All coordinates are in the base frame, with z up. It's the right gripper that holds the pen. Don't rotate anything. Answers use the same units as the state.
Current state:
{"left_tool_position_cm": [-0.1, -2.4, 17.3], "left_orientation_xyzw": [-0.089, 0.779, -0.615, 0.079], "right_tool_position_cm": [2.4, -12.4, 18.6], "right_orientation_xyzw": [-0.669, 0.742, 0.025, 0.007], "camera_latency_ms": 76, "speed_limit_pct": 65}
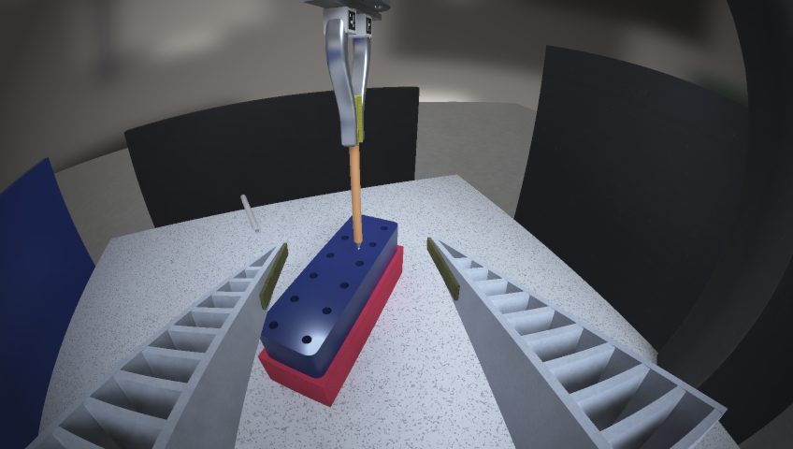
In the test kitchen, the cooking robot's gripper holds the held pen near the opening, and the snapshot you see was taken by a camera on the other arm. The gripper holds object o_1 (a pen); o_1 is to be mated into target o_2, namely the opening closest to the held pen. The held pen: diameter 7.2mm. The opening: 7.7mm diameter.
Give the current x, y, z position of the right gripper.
[2.4, -12.4, 18.6]
